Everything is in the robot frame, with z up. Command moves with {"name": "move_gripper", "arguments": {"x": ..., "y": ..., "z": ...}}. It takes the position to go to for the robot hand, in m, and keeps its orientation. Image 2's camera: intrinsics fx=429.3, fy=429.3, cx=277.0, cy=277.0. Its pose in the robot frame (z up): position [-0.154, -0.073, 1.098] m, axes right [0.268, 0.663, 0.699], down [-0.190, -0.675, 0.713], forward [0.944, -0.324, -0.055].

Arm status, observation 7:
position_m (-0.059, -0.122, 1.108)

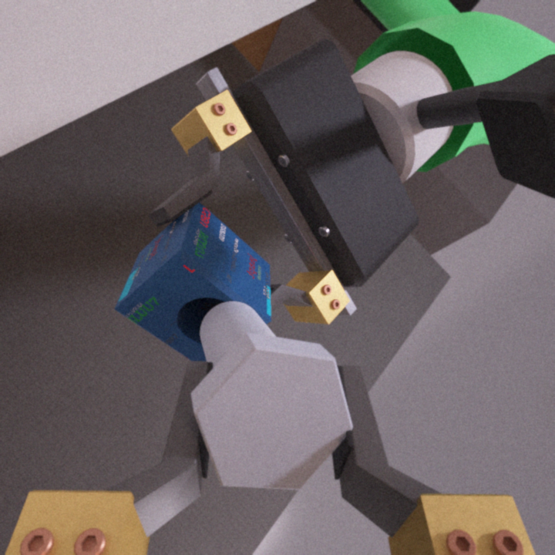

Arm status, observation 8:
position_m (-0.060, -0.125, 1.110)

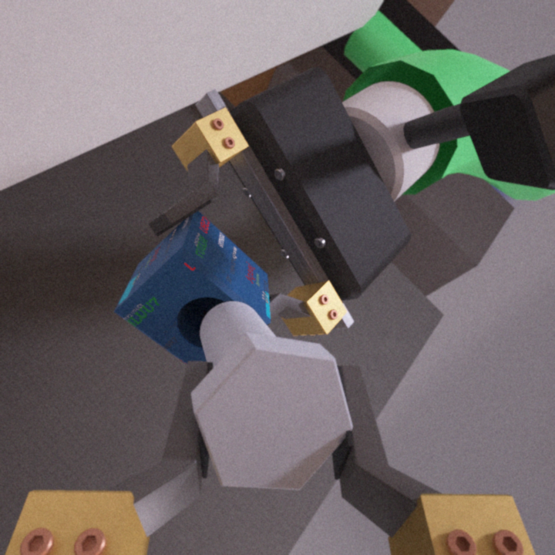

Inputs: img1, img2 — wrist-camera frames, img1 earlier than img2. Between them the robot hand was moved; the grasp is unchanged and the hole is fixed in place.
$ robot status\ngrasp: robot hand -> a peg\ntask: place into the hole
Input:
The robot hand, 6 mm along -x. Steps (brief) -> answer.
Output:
Now at (-0.060, -0.125, 1.110)
Move by (-0.006, 0.000, 0.000)
x: -0.060 - 0.006 = -0.066
y: -0.125 + 0.000 = -0.125
z: 1.110 + 0.000 = 1.110
Answer: {"name": "move_gripper", "arguments": {"x": -0.066, "y": -0.125, "z": 1.110}}

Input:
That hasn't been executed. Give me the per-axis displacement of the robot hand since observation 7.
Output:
(-0.001, -0.003, 0.002)
